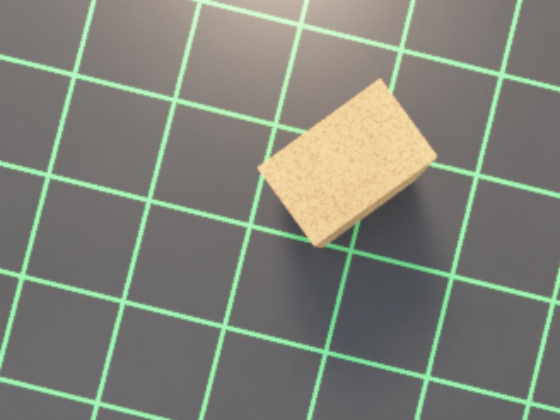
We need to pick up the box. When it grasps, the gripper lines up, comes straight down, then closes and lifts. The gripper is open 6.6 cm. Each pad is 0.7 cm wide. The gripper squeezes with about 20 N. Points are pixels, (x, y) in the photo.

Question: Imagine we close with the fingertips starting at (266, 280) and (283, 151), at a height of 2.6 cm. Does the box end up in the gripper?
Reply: No
